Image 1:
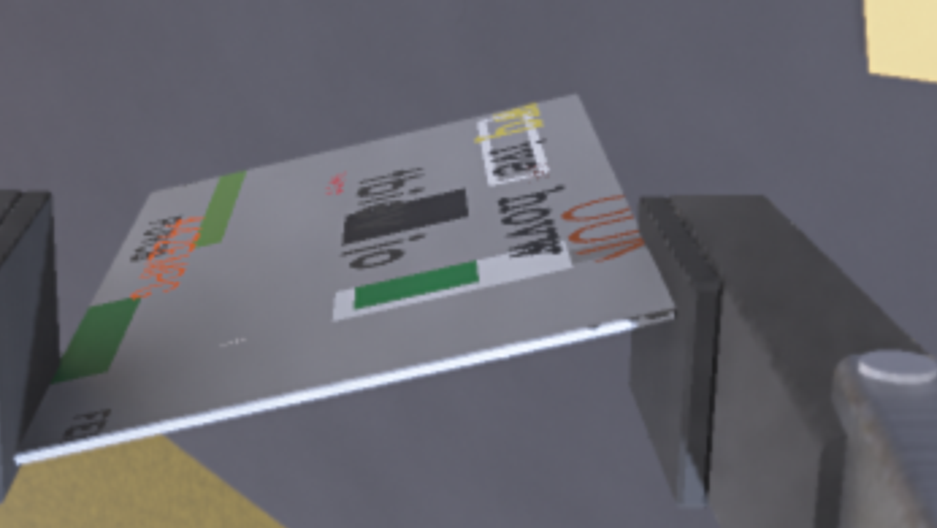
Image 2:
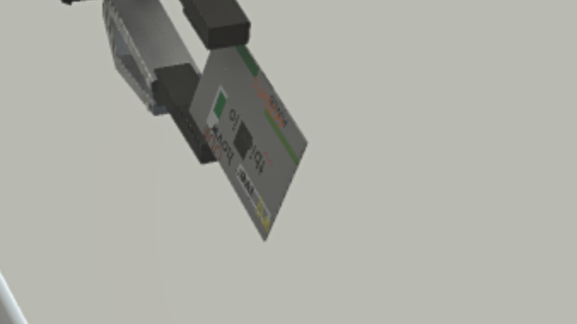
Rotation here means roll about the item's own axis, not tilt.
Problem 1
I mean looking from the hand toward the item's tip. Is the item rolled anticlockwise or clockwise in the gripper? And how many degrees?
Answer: 14° anticlockwise

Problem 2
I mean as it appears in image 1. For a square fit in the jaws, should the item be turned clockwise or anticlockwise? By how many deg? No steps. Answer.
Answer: 14° clockwise

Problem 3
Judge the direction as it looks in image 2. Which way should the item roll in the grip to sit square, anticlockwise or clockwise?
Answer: anticlockwise

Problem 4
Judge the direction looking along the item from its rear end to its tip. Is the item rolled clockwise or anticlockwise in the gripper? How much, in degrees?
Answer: 14° anticlockwise
